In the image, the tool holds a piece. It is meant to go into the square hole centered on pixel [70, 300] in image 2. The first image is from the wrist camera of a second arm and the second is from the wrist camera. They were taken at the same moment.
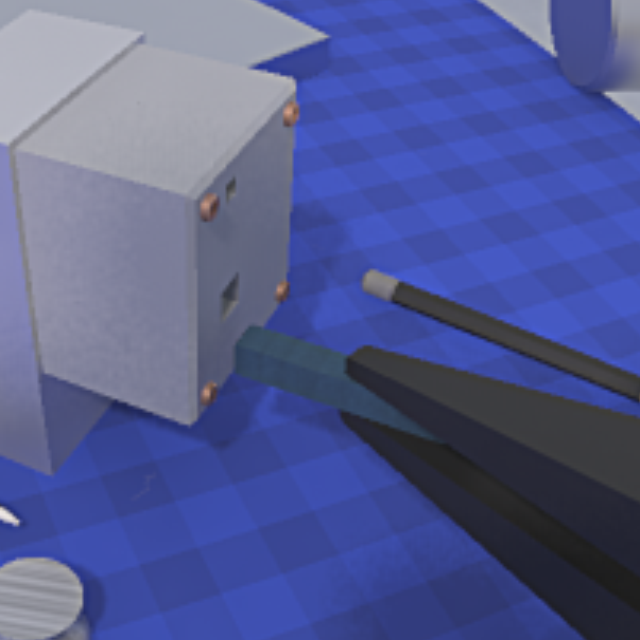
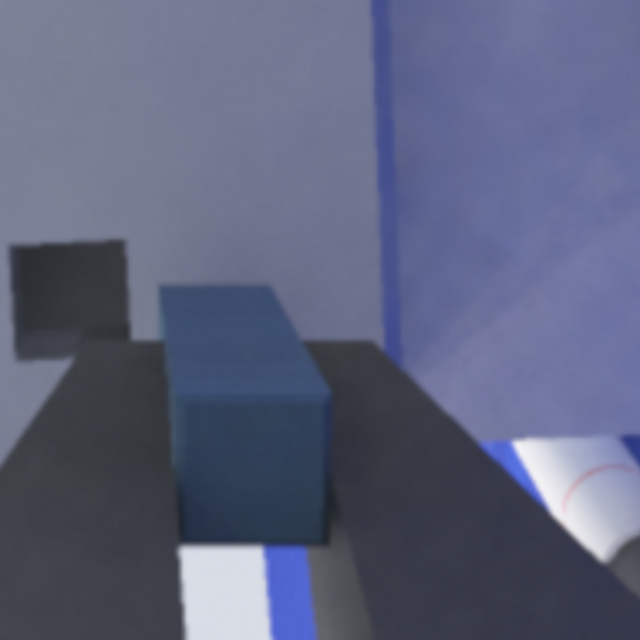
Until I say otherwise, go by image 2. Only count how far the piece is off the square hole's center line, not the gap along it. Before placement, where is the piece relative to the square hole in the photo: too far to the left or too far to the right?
It's too far to the right.

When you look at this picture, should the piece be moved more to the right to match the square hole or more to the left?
left

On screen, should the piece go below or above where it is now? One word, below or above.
above

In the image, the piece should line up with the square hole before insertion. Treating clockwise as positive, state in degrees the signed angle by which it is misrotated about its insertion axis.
+3°

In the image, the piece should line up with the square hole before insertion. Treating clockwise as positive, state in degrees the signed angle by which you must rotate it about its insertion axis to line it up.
-3°
